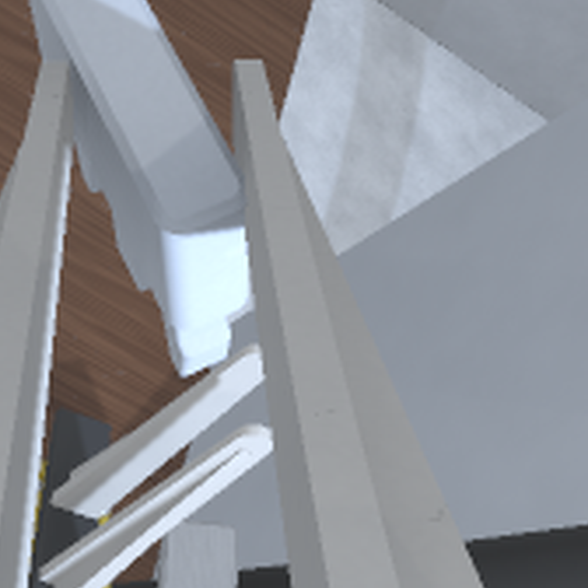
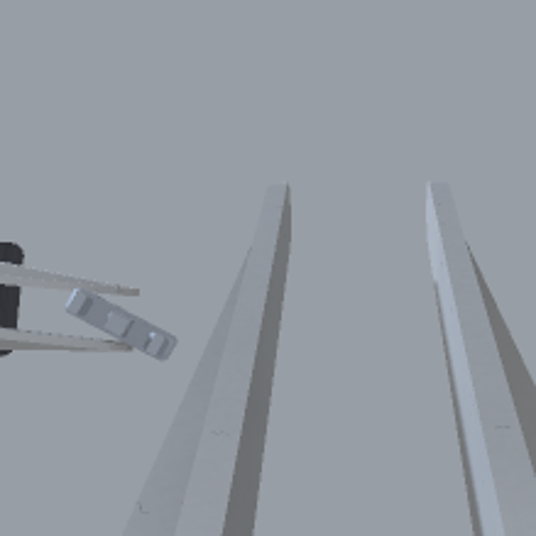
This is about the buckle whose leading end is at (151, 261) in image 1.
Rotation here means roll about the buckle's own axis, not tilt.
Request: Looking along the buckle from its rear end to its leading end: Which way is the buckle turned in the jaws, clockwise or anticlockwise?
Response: anticlockwise
